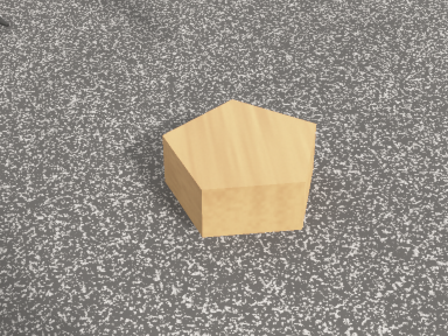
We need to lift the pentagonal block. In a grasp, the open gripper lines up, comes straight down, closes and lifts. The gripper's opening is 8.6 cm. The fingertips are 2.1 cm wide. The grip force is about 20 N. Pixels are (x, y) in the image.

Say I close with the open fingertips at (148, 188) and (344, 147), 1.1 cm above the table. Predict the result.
It's held firmly, and lifts cleanly.
